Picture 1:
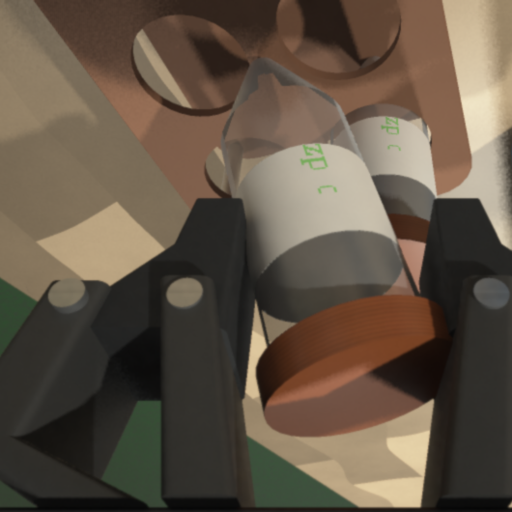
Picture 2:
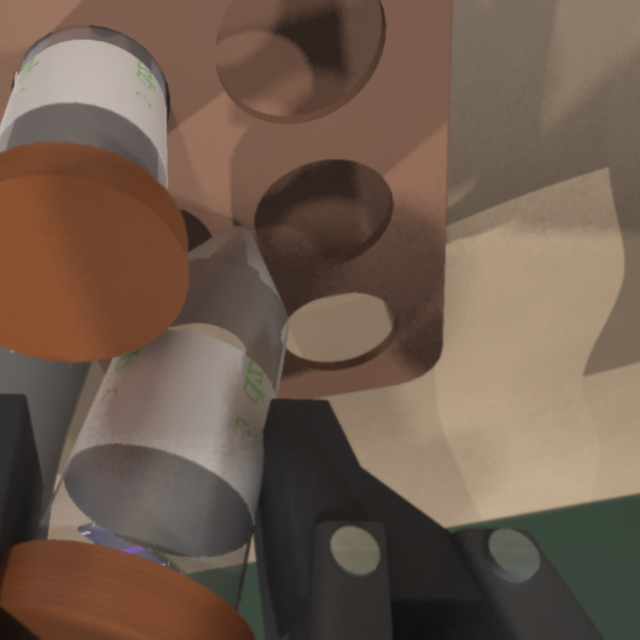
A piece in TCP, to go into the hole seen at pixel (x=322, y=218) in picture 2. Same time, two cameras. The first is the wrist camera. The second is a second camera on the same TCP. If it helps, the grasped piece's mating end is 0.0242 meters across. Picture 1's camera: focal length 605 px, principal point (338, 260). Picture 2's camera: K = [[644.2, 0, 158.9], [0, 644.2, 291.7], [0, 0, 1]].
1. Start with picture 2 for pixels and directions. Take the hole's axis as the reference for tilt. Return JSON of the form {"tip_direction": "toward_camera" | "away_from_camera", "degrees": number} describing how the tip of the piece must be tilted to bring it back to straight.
{"tip_direction": "toward_camera", "degrees": 6.4}
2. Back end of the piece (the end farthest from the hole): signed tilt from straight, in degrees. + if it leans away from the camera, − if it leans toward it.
-6.4°
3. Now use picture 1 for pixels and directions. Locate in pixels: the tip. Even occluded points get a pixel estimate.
(262, 69)
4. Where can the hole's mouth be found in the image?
(191, 69)
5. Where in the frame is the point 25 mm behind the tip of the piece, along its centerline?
(288, 150)
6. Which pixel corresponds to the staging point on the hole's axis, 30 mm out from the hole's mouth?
(167, 166)
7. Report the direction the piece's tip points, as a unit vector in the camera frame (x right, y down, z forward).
[-0.26, -0.78, 0.57]
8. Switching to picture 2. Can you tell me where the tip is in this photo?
(237, 239)
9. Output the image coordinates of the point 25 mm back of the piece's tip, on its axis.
(208, 333)
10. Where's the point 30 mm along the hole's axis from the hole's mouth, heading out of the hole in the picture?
(357, 338)
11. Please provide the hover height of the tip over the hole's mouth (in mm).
4
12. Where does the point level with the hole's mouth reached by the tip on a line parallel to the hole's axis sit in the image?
(235, 226)
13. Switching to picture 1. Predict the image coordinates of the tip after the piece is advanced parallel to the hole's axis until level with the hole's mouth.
(264, 59)
